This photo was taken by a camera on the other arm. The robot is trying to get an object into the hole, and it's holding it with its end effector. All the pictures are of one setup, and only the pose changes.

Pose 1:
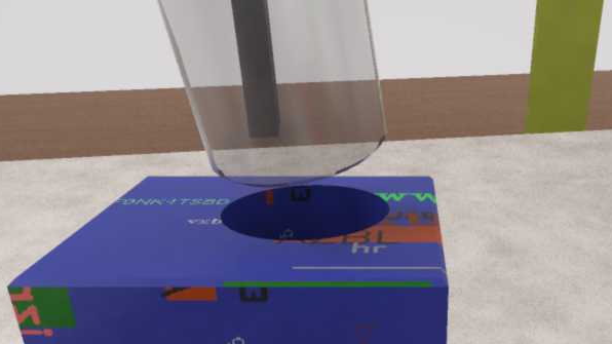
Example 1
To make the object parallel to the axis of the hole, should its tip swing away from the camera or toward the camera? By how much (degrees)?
toward, 8°
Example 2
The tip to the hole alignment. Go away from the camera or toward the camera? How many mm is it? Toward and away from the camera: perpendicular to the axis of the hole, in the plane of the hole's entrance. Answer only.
away, 3.7 mm

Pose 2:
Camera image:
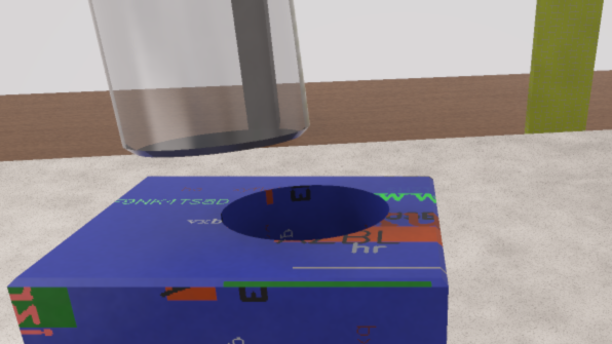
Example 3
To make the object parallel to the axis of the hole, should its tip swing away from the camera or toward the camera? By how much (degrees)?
away, 5°
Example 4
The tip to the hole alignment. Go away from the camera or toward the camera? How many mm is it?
away, 2.9 mm

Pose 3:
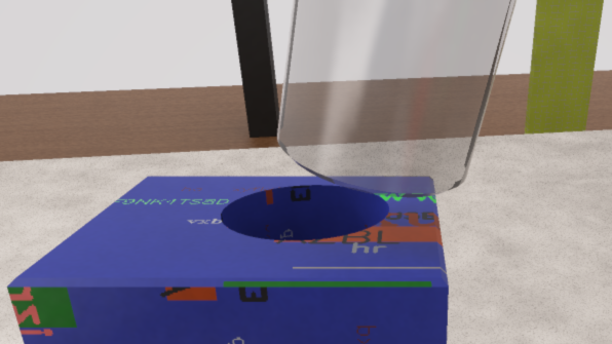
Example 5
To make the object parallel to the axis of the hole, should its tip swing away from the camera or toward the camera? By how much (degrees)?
toward, 7°
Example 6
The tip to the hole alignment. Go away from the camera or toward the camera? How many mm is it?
away, 11.3 mm

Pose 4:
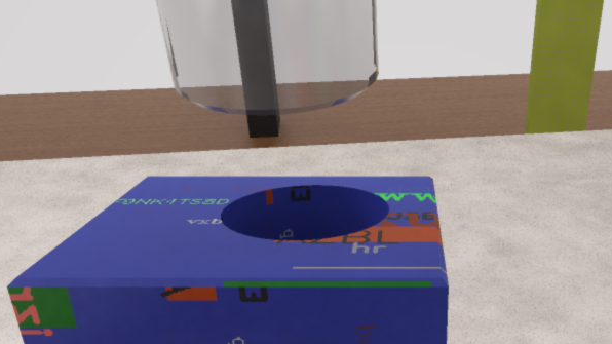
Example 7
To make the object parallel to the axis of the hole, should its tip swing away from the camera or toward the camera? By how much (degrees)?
toward, 9°
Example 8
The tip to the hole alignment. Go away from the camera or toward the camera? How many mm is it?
away, 9.5 mm

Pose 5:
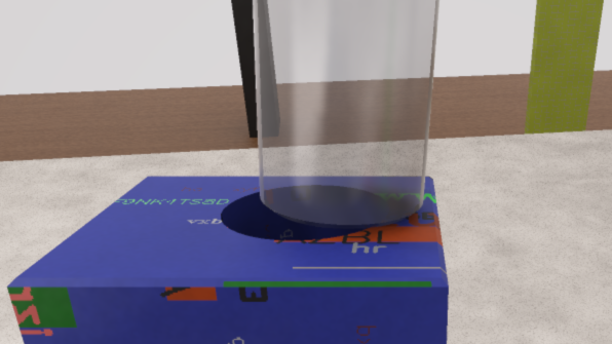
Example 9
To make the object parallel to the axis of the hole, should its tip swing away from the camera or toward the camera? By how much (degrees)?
toward, 1°
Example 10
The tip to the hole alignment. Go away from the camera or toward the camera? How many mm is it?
toward, 0.2 mm

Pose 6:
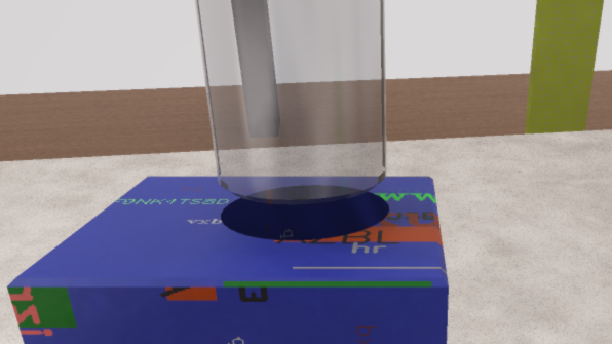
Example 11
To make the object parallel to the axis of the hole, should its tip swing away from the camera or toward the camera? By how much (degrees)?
0°
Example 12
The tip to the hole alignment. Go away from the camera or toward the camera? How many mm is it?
0.0 mm

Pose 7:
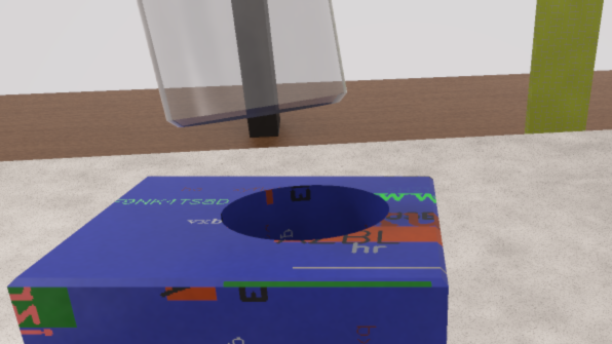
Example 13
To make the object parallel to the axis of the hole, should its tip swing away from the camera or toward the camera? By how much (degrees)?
away, 9°
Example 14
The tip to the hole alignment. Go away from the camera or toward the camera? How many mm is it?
away, 1.4 mm

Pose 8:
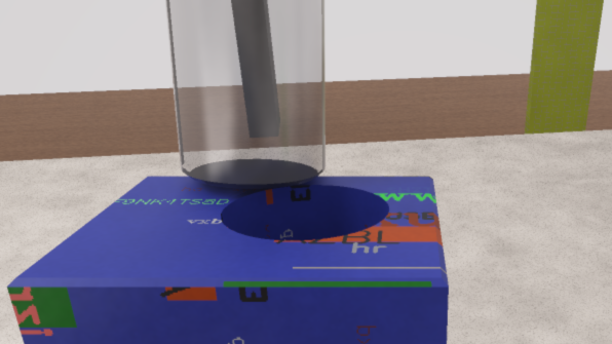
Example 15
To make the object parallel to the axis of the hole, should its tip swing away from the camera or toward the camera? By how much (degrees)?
away, 2°
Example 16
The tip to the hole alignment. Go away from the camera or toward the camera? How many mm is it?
toward, 18.2 mm
